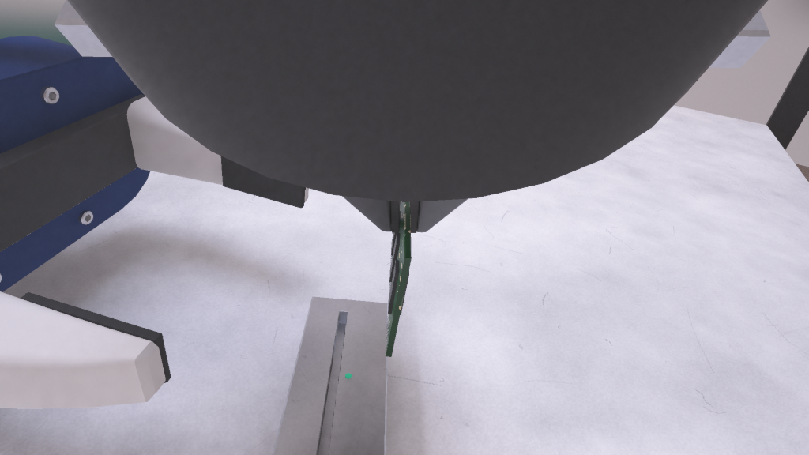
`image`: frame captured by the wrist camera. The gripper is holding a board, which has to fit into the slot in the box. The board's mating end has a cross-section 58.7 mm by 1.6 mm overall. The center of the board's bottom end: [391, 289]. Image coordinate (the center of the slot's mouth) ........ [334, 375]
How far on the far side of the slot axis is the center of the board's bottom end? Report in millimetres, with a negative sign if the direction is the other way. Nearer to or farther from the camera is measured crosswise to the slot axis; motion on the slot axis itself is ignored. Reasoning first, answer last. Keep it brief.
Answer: Lower end at [391, 289], slot at [334, 375]
Gap along the axis ≈ 21.8 mm
Pushed straight in, it lands at [384, 338]
Its miss has a component of 41.5 px further from the camera
Scale that way ≈ 2.28 px/mm
Offset = 41.5 / 2.28 = 18.2 mm
So: 18.2

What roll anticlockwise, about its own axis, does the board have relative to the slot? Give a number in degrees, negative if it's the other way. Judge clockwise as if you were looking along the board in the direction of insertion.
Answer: -1

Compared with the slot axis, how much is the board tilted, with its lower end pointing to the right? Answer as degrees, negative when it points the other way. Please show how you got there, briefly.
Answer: Lower end at [391, 289]
30 mm back along its center line: [406, 208]
If it were straight, that would be at [402, 208]
The difference has a component of 3.3 px to the right
At about 3.41 px/mm, that's 3.3 / 3.41 = 1.0 mm
Its upper end leans asin(1.0 / 30) = 2° that way, so its lower end points to the left
So: -2
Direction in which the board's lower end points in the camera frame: [-0.15, 0.86, 0.50]
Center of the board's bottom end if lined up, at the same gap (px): [337, 323]
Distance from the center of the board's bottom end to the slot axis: 23.8 mm
